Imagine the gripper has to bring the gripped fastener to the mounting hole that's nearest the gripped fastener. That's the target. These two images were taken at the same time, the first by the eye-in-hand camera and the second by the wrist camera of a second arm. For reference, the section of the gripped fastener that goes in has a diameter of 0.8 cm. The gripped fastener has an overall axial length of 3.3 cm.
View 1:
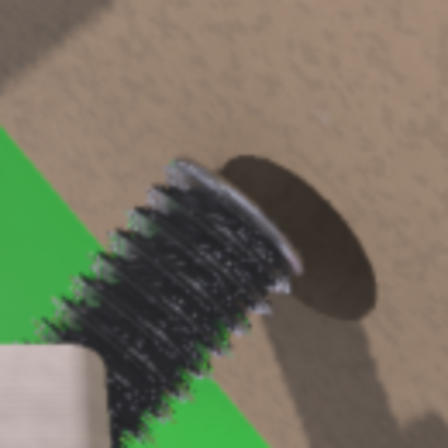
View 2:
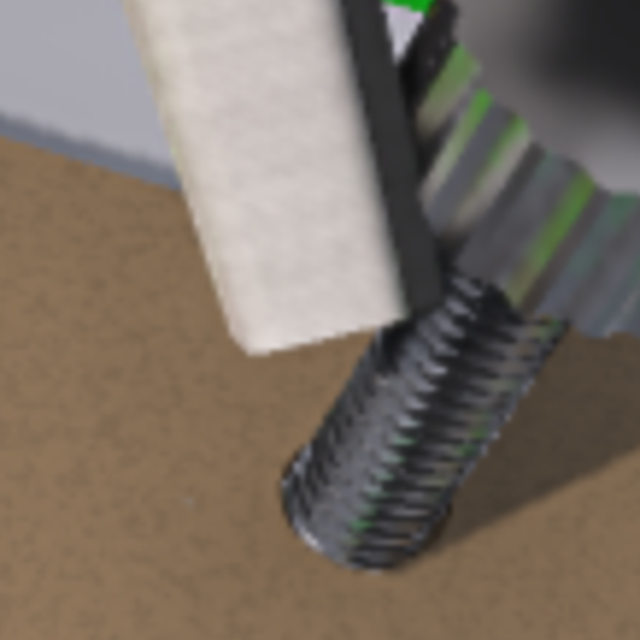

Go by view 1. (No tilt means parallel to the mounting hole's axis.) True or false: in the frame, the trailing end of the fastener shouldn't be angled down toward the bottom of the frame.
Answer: True
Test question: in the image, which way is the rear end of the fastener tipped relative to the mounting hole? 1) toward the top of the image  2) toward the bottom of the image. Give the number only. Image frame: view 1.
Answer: 2
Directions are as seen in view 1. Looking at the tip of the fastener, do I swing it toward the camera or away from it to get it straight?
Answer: Away
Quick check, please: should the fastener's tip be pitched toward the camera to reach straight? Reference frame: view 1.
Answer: No
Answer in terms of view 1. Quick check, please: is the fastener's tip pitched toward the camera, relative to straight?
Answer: Yes
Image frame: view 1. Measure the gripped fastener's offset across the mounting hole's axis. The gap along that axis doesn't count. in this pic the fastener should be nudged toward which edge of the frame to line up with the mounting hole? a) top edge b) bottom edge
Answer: b
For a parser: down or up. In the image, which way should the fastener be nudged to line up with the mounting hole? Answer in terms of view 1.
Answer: down
